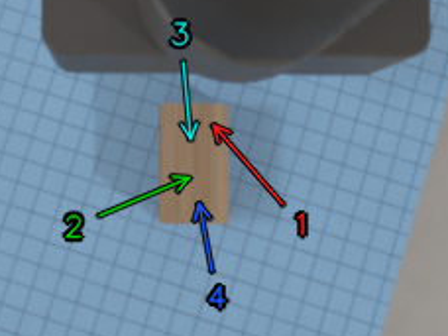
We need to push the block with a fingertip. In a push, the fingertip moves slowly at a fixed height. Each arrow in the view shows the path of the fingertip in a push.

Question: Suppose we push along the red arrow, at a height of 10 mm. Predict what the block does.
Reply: It slides, and turns counterclockwise by about 25° (seen from above).
